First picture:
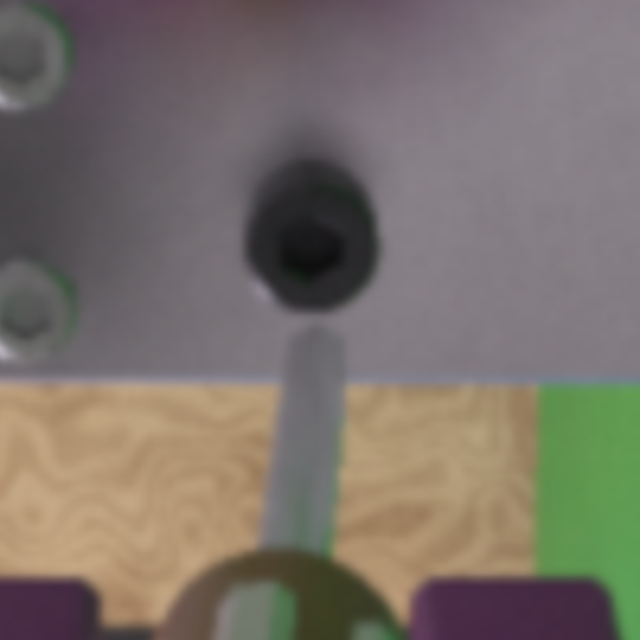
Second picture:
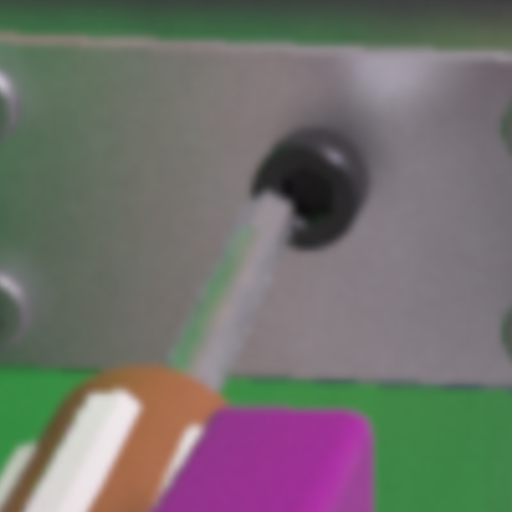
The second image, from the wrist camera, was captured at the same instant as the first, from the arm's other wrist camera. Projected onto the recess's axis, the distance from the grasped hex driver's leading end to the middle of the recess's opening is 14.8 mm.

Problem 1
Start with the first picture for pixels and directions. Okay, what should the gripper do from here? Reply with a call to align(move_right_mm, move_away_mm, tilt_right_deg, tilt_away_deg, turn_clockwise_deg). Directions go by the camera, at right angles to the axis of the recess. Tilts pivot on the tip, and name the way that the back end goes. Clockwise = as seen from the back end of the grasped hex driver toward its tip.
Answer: align(-0.1, -2.2, 3, 1, 0)
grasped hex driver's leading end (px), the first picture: (317, 352)
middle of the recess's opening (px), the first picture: (311, 250)
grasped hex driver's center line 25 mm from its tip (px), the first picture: (302, 480)
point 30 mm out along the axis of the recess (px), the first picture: (318, 395)
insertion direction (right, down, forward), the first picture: [0.00, -0.42, 0.91]
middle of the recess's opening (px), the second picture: (304, 198)
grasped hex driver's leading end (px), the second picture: (268, 217)
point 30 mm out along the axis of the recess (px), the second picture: (233, 301)
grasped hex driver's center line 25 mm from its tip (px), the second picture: (221, 316)
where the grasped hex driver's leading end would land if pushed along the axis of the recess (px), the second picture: (301, 170)
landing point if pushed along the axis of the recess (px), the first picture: (314, 284)
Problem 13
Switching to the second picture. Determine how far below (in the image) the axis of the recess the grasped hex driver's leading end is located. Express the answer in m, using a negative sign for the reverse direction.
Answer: -0.002
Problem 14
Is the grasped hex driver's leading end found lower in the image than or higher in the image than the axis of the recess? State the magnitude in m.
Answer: 0.002 m higher
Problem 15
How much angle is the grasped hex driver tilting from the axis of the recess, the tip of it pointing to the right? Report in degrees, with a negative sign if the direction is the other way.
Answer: -3
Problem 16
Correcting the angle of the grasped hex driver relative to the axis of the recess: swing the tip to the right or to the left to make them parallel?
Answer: right
